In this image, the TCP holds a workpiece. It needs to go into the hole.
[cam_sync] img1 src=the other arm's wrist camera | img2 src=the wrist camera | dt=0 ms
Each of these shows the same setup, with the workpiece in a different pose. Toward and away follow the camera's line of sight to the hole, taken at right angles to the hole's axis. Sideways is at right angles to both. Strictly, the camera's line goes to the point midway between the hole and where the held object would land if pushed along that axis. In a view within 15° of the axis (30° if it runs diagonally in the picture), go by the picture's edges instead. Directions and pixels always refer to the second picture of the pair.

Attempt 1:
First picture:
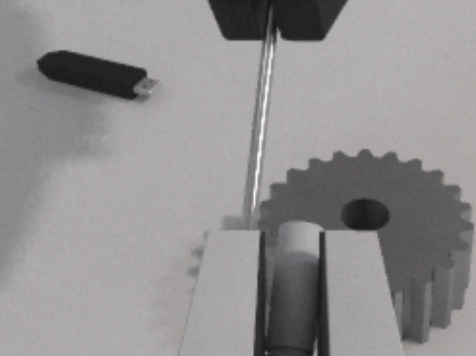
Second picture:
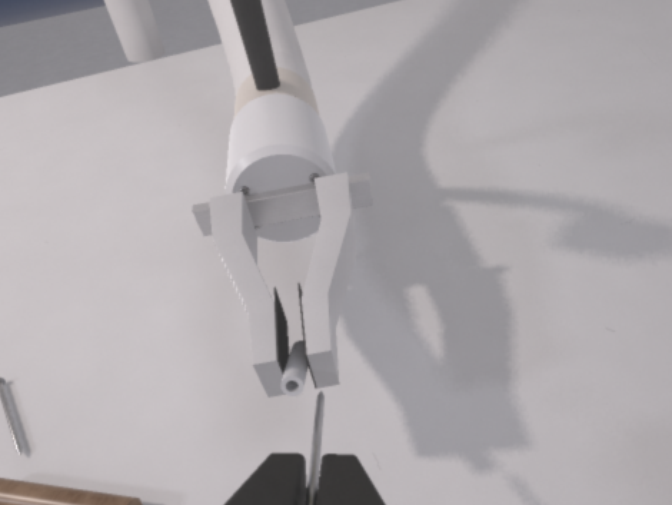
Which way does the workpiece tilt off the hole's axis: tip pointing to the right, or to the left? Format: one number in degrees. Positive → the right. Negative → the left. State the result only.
-1
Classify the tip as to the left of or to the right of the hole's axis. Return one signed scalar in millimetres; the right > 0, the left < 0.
9.4
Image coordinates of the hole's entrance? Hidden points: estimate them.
x=292, y=386

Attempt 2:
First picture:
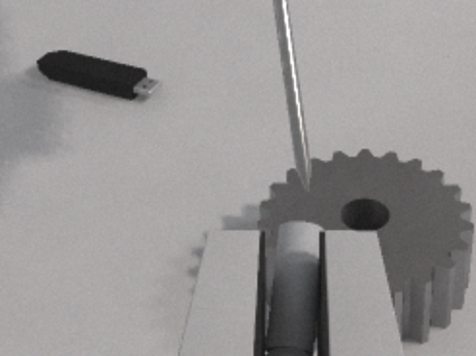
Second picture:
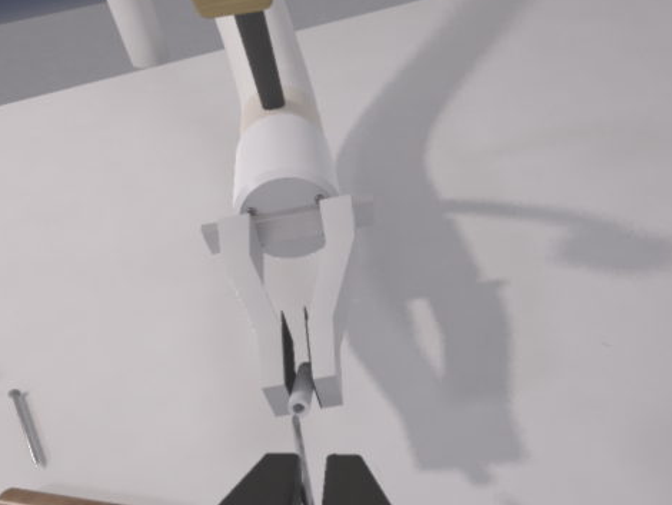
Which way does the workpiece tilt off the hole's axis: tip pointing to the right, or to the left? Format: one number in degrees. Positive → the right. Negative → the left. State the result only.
-9
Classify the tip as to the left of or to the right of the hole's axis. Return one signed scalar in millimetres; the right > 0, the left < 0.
-0.9
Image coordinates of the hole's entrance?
x=298, y=408

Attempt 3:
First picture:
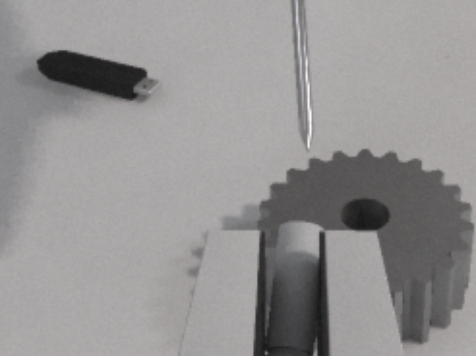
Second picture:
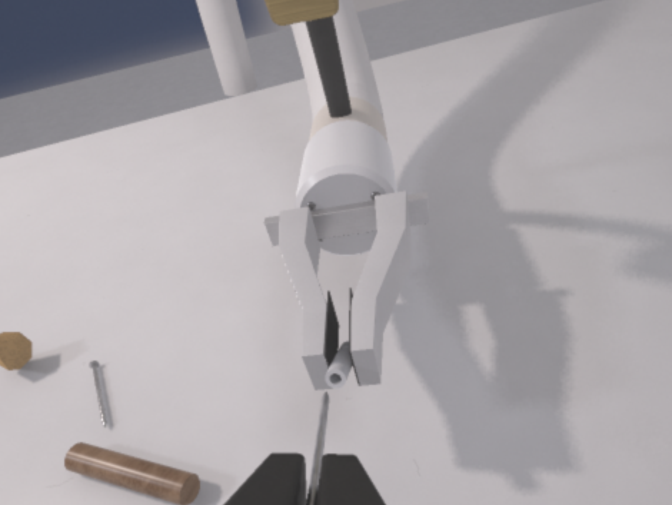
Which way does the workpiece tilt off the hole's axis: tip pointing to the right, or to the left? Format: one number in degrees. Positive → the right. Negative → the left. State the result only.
-10
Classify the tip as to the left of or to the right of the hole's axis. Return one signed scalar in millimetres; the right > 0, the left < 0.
-0.9
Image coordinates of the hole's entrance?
x=335, y=378

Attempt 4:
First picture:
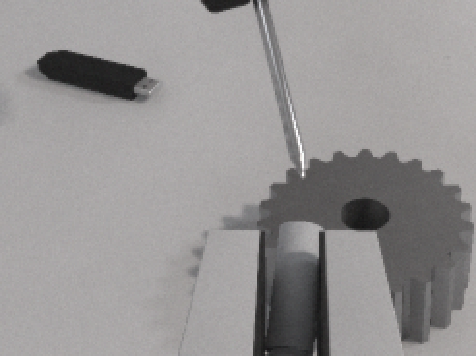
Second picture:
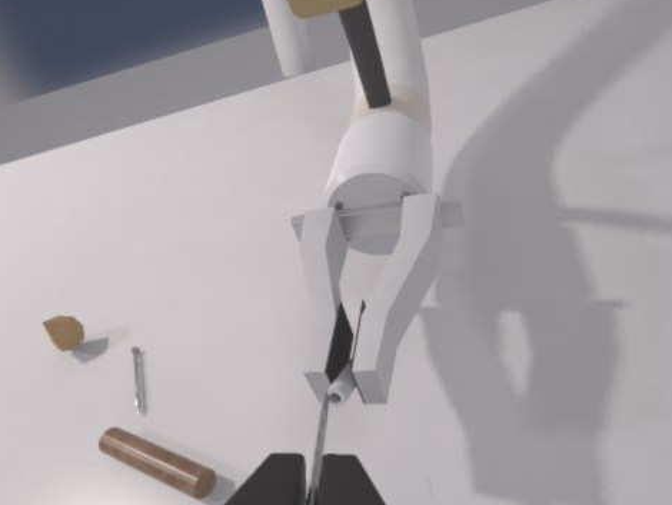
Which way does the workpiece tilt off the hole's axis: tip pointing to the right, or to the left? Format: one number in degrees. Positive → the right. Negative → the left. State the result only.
-16
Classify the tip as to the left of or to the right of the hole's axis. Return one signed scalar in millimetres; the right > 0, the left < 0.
-3.6
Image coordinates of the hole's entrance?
x=335, y=398

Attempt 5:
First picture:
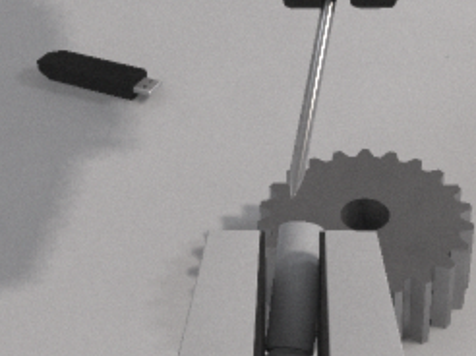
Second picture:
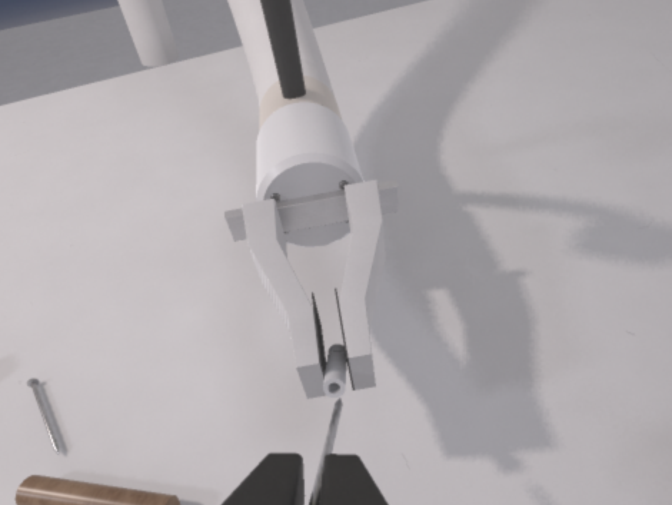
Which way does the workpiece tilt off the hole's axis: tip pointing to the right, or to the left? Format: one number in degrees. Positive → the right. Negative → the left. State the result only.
5
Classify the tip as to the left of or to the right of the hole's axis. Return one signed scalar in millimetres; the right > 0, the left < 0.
2.3
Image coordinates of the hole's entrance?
x=334, y=388

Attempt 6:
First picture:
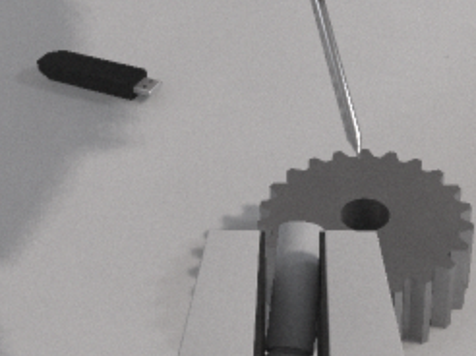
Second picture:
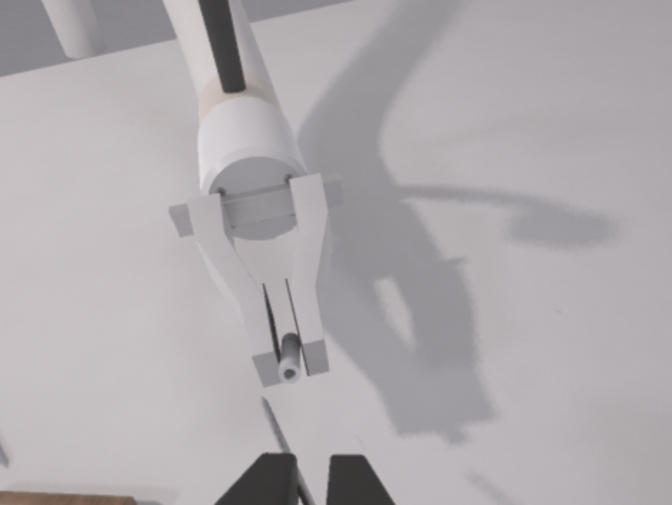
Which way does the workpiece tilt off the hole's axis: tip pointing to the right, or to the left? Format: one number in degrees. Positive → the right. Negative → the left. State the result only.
-17
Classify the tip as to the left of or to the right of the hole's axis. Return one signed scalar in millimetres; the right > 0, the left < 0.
-8.5
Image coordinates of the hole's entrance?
x=289, y=374
